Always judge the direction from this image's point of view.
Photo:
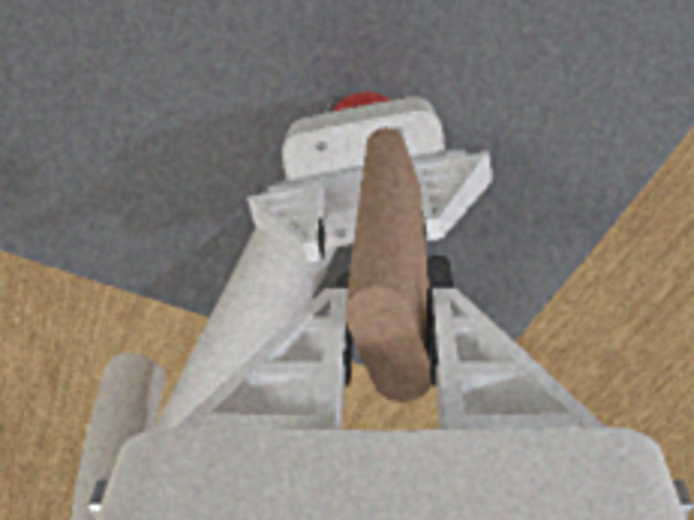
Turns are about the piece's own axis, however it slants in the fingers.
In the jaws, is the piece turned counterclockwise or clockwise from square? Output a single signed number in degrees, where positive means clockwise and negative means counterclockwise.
-18
